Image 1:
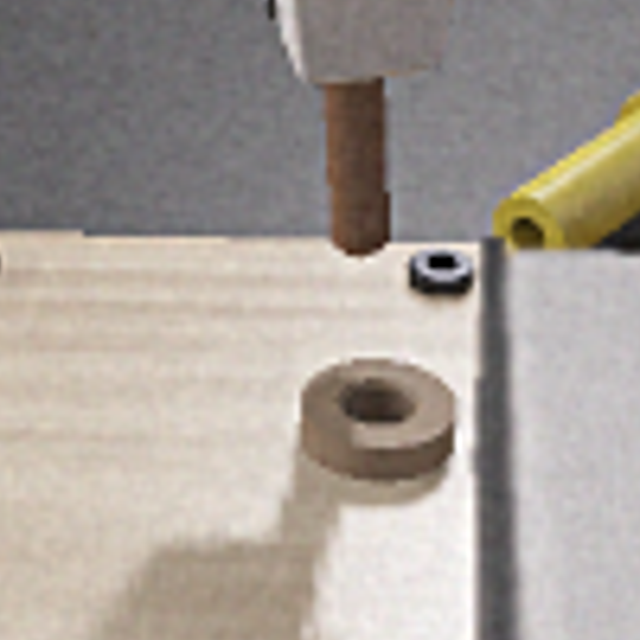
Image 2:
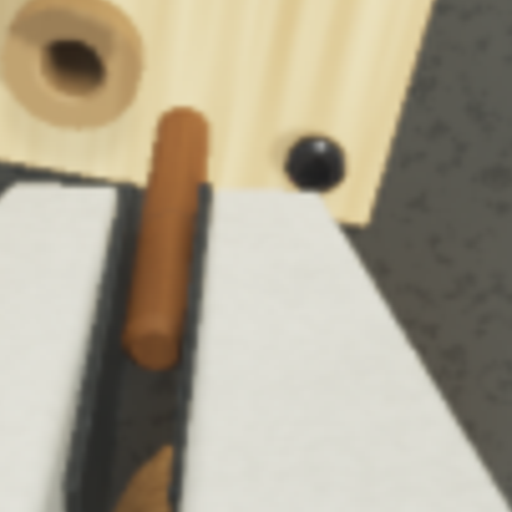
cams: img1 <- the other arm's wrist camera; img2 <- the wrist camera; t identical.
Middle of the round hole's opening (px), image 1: (379, 401)
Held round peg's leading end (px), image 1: (360, 248)
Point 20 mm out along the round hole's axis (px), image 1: (397, 137)
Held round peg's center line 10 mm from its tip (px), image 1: (355, 116)
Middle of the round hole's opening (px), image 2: (70, 71)
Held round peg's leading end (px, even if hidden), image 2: (184, 126)
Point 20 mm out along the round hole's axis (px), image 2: (26, 227)
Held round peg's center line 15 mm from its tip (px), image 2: (170, 236)
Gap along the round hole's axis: 6.5 mm
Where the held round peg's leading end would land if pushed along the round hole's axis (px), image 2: (191, 80)
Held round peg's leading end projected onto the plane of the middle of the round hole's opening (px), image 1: (356, 327)

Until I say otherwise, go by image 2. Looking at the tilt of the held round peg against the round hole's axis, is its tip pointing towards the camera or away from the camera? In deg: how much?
5° away

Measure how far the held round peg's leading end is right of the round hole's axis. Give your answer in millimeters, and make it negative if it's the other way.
9.1

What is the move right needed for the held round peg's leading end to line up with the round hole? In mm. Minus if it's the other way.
-9.1

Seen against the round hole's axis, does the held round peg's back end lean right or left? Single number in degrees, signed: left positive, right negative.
-1

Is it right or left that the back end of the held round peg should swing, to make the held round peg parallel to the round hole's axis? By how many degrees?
1° left
